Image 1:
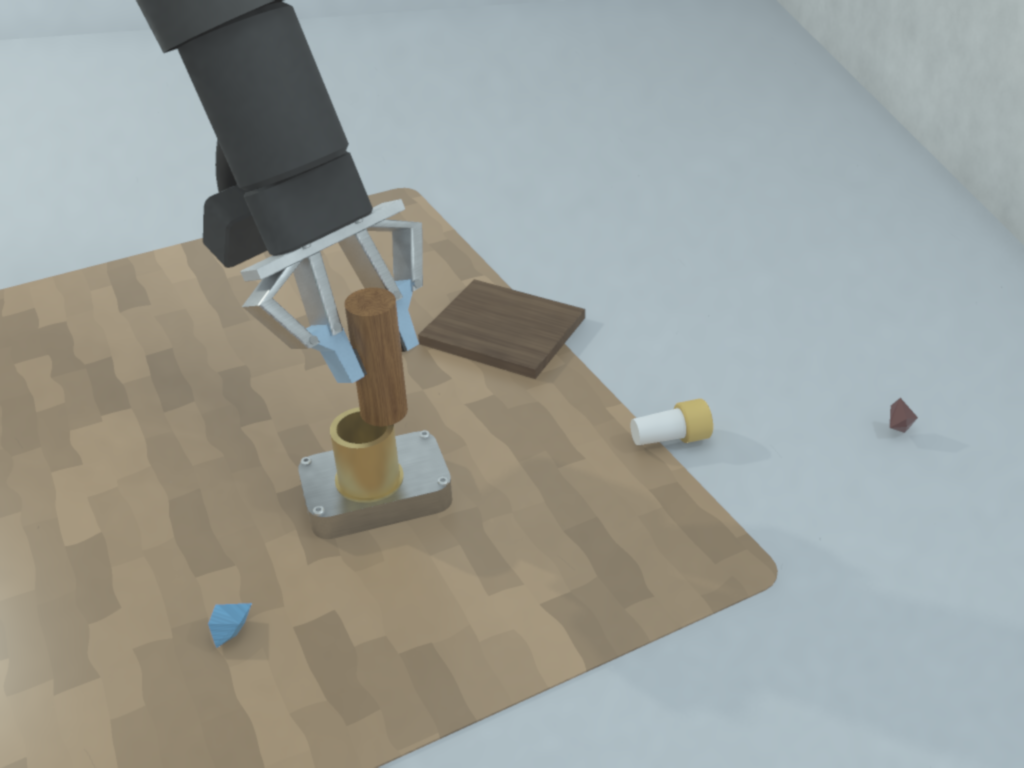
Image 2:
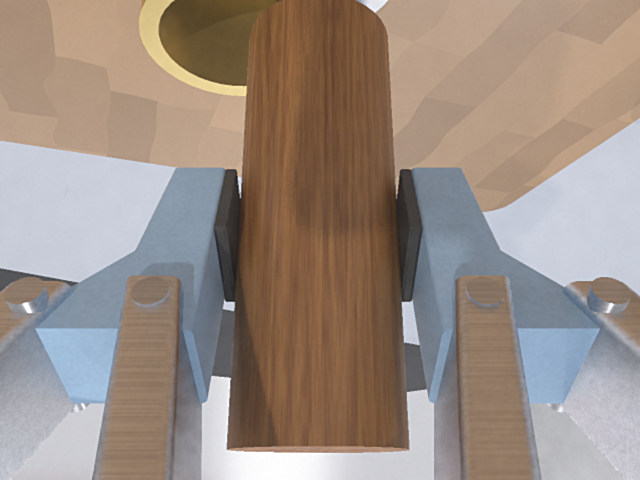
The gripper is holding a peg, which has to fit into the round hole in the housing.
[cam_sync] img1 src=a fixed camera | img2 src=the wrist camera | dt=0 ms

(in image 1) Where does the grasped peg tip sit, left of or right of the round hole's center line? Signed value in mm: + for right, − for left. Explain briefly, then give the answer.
Tip at (384, 411), round hole at (361, 427)
Gap along the axis ≈ 1.1 mm
Pushed straight in, it lands at (384, 412)
Its miss has a component of 24.1 px right
Scale that way ≈ 1.82 px/mm
Offset = 24.1 / 1.82 = 13.2 mm
So: 13.2
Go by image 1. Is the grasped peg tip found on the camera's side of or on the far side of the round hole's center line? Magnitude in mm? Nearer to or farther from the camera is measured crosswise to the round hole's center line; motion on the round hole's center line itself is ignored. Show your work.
Image 1: tip at (384, 411), round hole at (361, 427)
Image 2: tip at (318, 45), round hole at (233, 41)
Let g be the gap along the axis, d the offset away from image 1's camera, and s the offset to the right in image 1
s ≈ 13.2 mm
In image 1 it looks 7.0 mm out along the axis: 0.77 g + 0.64 d - 0.01 s = 7.0
In image 2 it looks -1.3 mm out along the axis: 0.77 g - 0.58 d + 0.27 s = -1.3
Solving: g = 1.1 mm, d = 9.8 mm
So: 9.8 mm to the far side
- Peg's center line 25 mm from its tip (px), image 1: (379, 375)
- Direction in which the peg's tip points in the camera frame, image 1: [0.03, 0.79, 0.62]
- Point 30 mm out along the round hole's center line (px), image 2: (223, 180)
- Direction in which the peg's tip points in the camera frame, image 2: [0.00, -0.93, 0.37]
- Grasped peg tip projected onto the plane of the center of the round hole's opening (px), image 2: (318, 40)
